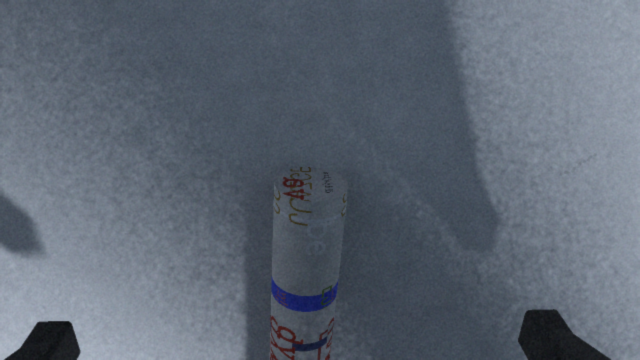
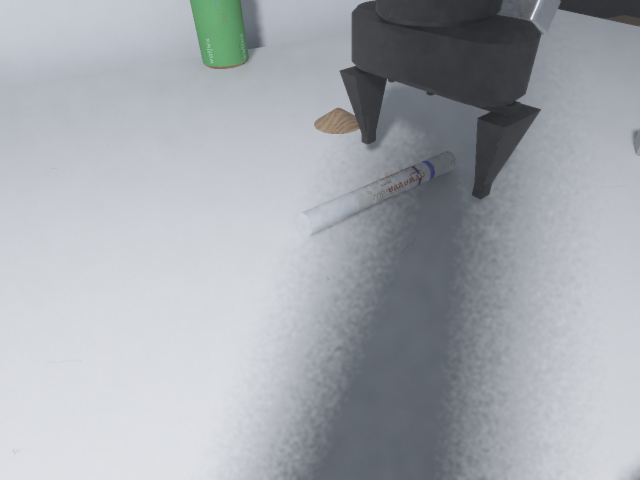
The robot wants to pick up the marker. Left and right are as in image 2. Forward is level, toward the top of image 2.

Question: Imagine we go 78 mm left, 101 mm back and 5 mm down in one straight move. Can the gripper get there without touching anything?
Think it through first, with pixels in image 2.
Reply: Path of the gripper's tip: (418, 165) to (316, 260)
Height above the table: 16 mm to 11 mm
Nothing is in the way.
Answer: Yes
